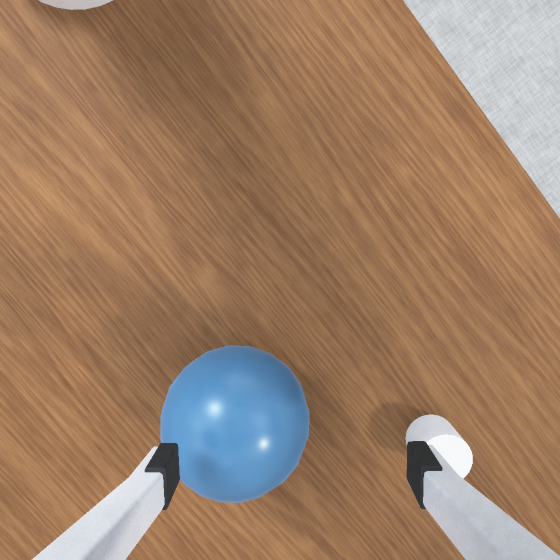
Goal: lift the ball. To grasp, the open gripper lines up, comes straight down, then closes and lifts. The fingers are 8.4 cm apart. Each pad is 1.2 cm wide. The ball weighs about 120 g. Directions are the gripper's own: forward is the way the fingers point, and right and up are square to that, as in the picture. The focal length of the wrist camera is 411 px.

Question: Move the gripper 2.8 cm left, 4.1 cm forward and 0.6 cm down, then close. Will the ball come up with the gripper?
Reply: Yes
